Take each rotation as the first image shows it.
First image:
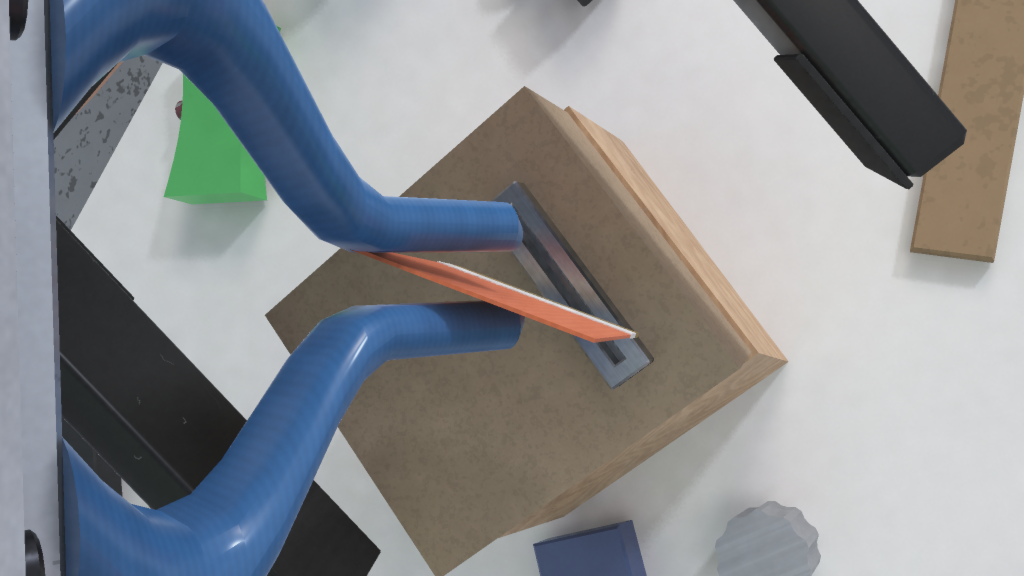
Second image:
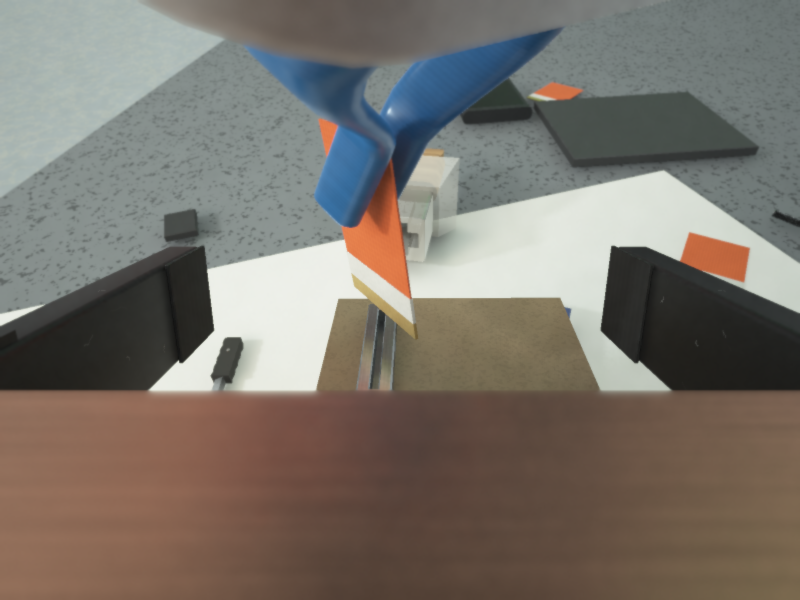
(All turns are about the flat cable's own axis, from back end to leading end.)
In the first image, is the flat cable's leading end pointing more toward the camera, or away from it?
away
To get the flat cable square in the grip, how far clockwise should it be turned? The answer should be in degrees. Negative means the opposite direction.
-20.9
